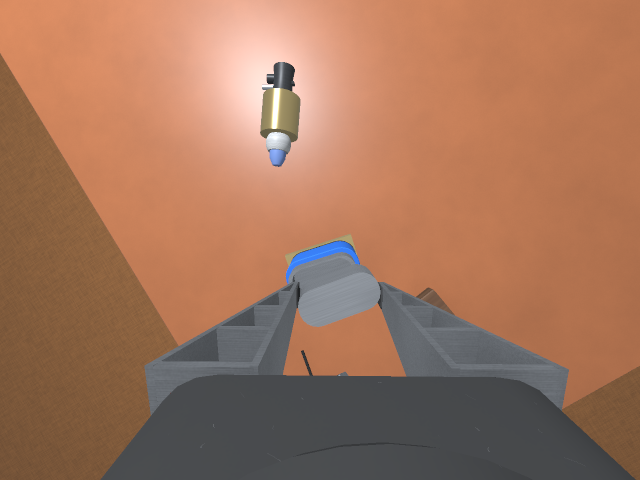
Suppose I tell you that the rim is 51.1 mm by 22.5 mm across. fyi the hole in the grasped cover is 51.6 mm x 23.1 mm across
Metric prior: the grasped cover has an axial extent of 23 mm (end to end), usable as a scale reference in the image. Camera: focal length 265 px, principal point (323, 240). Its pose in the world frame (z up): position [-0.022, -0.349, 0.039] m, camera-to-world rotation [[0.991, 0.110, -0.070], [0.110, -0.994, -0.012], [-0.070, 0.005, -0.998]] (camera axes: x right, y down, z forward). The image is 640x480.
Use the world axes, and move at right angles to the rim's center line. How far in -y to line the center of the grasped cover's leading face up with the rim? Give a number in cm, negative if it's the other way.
-0.71
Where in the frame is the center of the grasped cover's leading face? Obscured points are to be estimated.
(337, 288)
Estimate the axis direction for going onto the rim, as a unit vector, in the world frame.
[-0.07, 0.16, -0.98]
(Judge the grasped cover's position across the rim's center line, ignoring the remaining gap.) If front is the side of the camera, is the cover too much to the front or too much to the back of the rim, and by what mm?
Too much to the back, 8.7 mm.
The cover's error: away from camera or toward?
Away from the camera.
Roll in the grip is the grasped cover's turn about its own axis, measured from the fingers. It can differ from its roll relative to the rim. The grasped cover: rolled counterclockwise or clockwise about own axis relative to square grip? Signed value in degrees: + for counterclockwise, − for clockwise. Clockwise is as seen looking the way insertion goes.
21
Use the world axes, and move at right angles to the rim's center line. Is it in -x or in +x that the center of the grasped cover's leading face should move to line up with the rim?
-x
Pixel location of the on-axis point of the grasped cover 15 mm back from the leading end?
(338, 295)
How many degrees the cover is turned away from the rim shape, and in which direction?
3° counterclockwise
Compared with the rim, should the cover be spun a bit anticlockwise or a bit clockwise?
clockwise
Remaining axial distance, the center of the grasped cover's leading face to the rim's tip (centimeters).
0.13 cm
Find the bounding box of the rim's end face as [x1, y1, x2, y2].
[288, 255, 356, 297]
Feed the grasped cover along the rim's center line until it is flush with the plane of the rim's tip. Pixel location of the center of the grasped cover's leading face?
(337, 287)
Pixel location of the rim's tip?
(322, 276)
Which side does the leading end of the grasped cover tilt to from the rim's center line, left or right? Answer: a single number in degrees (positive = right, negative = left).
-1
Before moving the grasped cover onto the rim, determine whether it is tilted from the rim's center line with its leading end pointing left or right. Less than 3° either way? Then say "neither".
neither
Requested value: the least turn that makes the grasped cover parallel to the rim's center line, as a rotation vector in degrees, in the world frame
[2, -1, 0]
